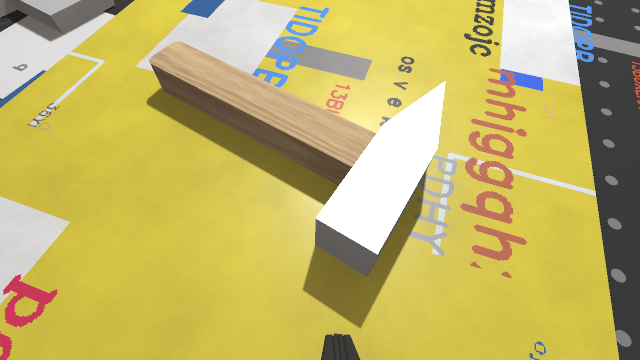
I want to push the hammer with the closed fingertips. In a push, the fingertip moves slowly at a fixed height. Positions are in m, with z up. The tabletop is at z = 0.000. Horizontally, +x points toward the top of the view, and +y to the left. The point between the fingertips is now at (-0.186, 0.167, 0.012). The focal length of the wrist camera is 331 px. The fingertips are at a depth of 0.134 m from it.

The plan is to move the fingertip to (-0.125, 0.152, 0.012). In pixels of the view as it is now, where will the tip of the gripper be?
(364, 212)

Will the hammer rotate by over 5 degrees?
No.

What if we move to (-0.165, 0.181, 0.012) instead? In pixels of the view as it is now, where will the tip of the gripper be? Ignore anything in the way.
(305, 292)
